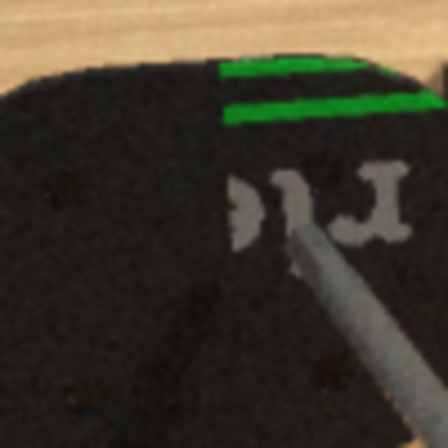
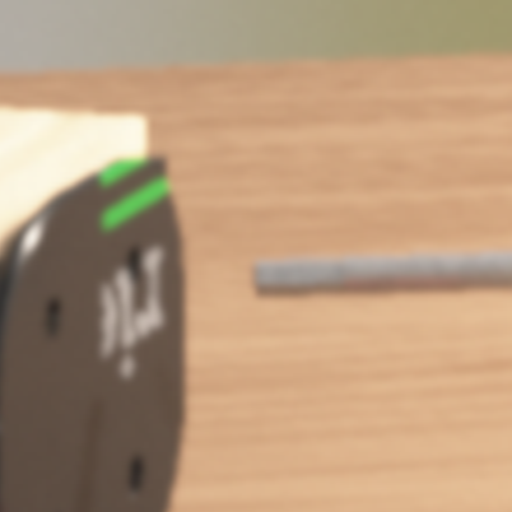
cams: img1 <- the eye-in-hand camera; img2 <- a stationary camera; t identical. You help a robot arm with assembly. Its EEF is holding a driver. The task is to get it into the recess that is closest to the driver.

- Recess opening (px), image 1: [321, 170]
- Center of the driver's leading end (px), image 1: [304, 241]
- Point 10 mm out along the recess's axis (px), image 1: [323, 214]
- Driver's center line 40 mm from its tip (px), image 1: [443, 428]
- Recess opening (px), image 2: [133, 265]
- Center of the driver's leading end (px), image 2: [255, 279]
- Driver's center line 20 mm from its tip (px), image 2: [434, 273]
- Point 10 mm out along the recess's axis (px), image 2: [218, 270]
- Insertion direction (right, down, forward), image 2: [-0.98, -0.05, 0.21]
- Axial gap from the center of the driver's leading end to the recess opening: 15.0 mm
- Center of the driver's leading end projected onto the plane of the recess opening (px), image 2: [127, 271]
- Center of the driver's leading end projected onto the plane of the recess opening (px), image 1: [302, 173]
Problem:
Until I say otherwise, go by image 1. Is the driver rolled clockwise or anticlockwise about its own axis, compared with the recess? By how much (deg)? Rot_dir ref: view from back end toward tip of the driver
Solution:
Unclear from this view: somewhere between 5° clockwise and 23° anticlockwise. I'd look again from closer, or from another side.
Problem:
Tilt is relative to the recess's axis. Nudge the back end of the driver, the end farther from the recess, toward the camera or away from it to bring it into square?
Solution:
Away from it
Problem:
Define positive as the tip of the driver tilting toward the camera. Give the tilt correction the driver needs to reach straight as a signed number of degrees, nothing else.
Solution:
2
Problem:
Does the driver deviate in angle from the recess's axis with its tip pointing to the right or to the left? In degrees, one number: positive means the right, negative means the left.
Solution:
-16
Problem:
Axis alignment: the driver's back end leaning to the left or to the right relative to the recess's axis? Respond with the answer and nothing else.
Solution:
Right
